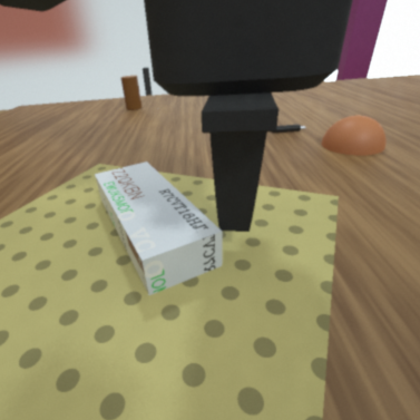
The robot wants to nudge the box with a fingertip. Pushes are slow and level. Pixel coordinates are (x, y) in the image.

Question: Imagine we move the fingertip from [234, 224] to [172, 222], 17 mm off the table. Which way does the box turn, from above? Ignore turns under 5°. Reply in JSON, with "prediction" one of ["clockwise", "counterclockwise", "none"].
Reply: {"prediction": "clockwise"}
